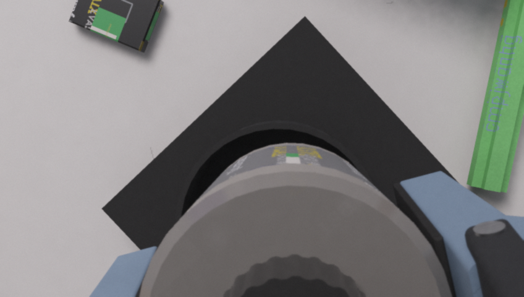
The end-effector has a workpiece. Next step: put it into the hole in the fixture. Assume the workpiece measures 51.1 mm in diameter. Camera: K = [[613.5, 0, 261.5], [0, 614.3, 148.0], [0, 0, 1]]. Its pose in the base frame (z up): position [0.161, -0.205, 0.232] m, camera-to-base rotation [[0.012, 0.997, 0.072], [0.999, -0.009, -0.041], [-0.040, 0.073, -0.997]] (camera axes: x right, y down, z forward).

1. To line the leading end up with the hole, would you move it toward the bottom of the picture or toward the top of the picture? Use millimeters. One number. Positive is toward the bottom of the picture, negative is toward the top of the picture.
0.4
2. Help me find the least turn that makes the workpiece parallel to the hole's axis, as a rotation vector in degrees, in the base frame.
[0, 0, 0]
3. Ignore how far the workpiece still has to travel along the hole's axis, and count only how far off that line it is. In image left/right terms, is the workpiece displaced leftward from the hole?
No
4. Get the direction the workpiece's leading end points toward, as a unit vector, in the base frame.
[0.00, 0.00, -1.00]
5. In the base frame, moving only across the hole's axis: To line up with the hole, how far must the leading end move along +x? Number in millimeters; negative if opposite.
0.4
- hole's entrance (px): [278, 226]
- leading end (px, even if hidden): [290, 234]
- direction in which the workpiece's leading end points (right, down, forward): [0.04, -0.07, 1.00]
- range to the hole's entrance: 18.4 cm
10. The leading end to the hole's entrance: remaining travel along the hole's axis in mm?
Unclear from nearly end-on: roughly 0 to 19 mm. A side view would settle it.
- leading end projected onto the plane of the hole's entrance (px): [290, 225]
